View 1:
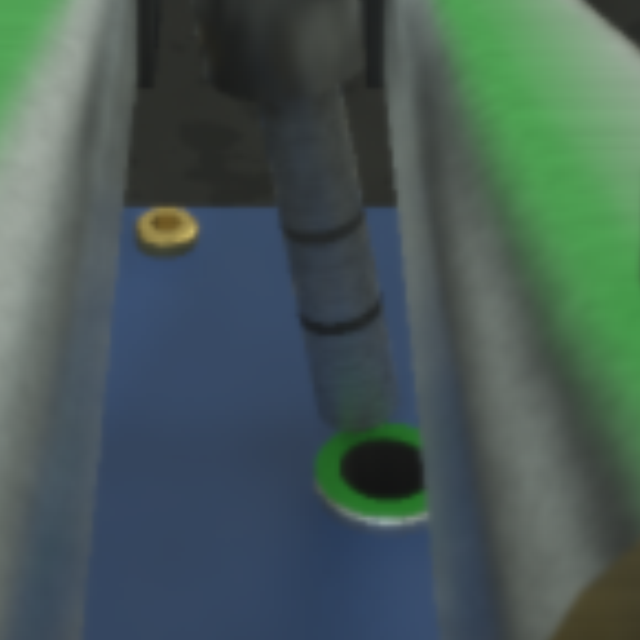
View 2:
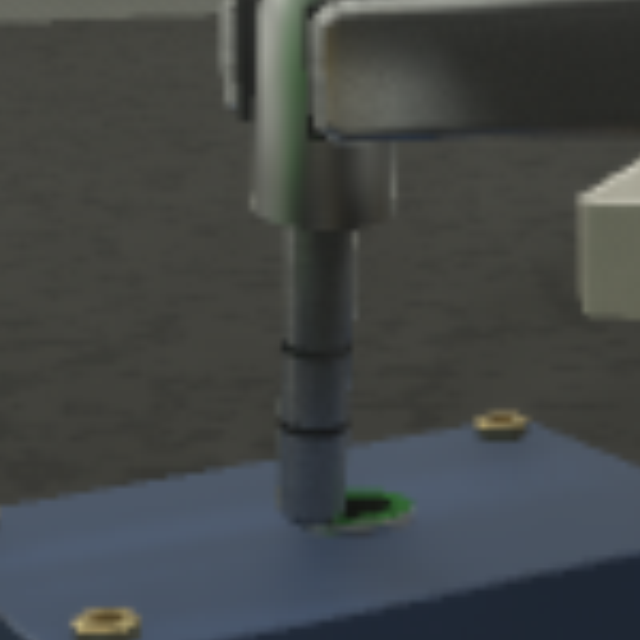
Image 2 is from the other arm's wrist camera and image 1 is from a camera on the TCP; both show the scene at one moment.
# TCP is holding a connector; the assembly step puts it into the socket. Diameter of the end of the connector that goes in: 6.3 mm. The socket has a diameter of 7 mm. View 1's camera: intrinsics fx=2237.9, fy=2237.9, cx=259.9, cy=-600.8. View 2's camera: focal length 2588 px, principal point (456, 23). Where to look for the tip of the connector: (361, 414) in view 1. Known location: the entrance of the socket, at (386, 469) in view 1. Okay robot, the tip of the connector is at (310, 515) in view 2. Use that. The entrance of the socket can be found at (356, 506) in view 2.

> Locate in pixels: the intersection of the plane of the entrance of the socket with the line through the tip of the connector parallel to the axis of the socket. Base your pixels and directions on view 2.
(310, 520)
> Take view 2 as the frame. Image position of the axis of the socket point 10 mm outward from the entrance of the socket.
(352, 401)
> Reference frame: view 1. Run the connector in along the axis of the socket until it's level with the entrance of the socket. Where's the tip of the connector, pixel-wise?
(361, 420)
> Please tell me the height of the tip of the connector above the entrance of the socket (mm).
0.5 mm
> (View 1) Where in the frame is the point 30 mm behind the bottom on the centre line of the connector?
(291, 55)
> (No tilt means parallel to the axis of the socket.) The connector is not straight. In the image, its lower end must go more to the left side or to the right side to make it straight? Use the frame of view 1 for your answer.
left
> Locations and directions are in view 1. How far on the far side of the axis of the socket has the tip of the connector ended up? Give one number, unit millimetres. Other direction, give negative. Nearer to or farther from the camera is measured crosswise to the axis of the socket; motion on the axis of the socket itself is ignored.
5.4
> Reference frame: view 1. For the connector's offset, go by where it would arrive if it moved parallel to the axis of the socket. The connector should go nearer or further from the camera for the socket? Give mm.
Nearer, 5.4 mm.
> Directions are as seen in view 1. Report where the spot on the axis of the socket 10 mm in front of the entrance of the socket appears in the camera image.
(387, 347)
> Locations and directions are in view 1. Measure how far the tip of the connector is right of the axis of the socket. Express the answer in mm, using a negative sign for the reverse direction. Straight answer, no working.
-1.9
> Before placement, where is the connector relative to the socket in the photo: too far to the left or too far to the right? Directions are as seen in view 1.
It's too far to the left.
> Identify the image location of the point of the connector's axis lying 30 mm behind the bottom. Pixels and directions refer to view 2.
(322, 206)
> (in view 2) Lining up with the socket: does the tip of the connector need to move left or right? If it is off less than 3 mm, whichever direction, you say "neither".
right
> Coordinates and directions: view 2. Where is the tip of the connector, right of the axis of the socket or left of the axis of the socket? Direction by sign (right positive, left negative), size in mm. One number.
-4.3
